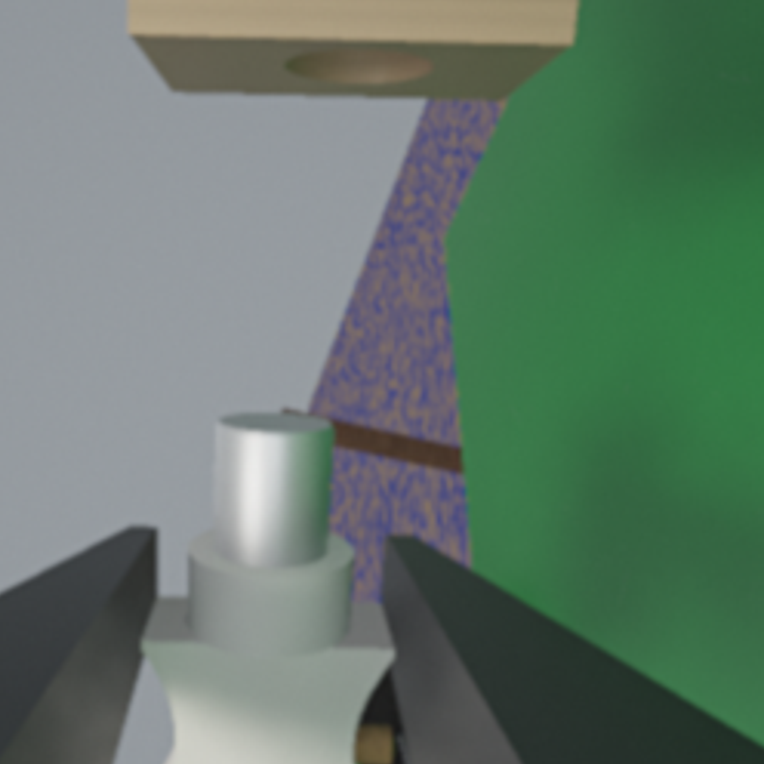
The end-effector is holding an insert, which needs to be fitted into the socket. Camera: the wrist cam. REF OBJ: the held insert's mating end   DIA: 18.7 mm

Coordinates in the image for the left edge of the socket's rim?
[284, 66]
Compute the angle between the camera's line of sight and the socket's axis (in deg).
78
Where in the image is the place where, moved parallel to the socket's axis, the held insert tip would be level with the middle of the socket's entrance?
[286, 65]
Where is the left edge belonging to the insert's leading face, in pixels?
[218, 419]
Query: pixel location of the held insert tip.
[275, 421]
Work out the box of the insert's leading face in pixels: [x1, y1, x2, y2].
[218, 412, 331, 432]
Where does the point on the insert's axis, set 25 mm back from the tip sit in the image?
[270, 571]
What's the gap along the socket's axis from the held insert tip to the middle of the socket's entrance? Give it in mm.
52 mm
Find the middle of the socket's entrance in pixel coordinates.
[358, 67]
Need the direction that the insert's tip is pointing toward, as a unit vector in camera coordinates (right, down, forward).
[0.03, -0.97, -0.25]
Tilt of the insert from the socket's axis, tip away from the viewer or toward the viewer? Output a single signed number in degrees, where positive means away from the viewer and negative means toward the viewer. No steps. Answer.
0
